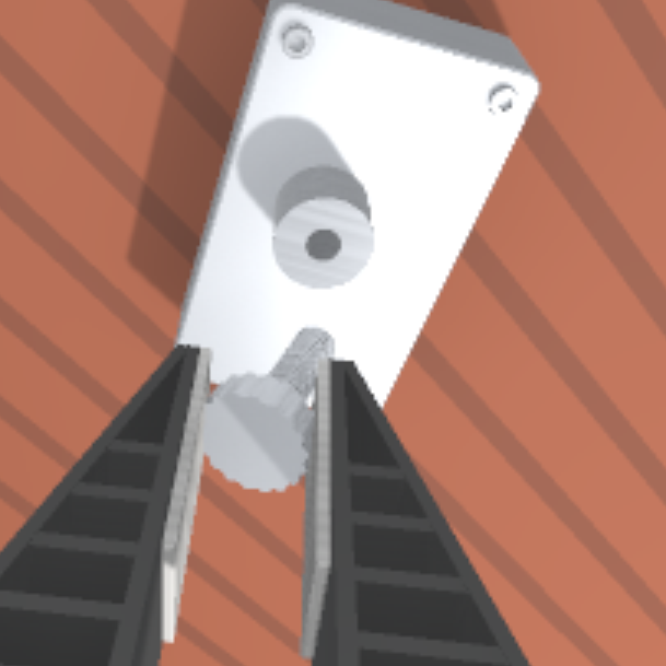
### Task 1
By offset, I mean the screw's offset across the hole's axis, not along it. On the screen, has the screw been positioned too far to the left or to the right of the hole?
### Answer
It has been positioned too far to the left.
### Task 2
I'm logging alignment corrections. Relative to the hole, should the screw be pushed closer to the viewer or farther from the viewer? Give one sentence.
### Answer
It should be pushed farther from the viewer.
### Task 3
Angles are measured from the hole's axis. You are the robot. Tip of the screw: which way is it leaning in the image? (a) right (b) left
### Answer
a
